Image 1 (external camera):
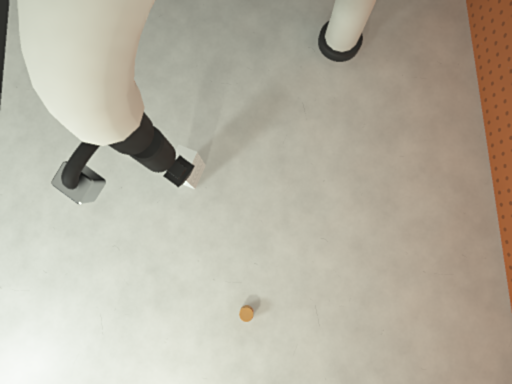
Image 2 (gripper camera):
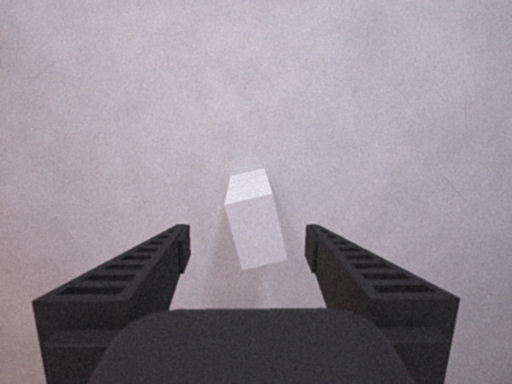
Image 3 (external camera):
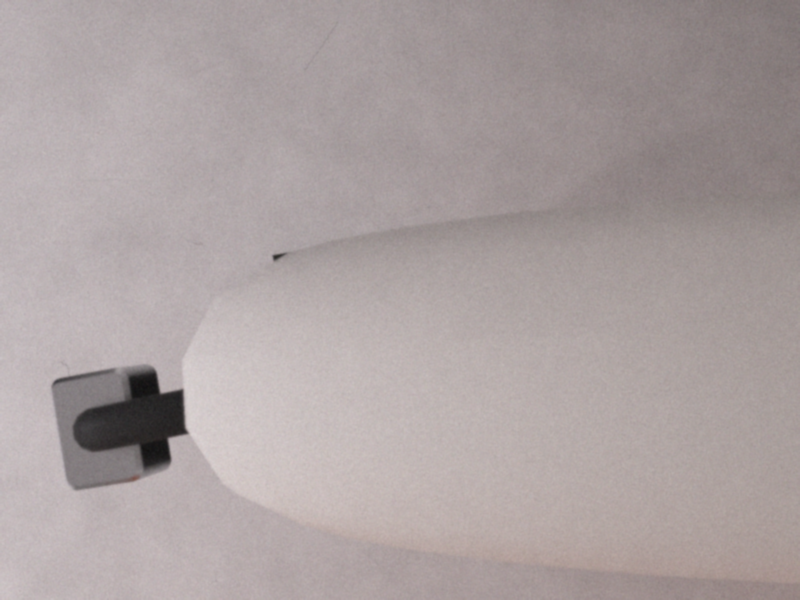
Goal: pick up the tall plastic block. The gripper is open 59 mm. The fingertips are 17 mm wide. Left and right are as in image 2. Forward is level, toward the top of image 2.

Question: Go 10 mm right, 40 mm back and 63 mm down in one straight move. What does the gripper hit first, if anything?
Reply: Nothing
